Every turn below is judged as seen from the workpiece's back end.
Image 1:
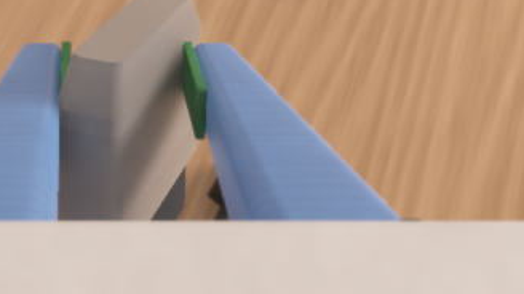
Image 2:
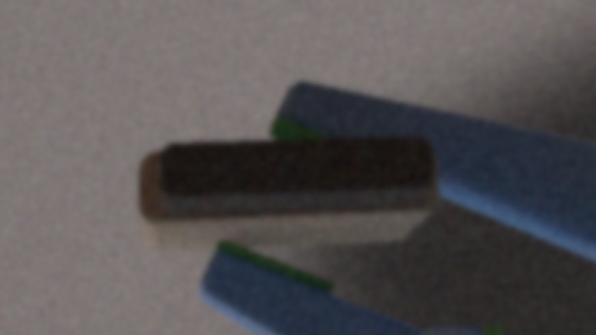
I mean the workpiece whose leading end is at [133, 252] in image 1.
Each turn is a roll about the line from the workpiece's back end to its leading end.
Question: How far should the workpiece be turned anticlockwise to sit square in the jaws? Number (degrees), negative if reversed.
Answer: 25
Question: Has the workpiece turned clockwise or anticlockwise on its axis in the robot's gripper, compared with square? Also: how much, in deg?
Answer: clockwise, 25°
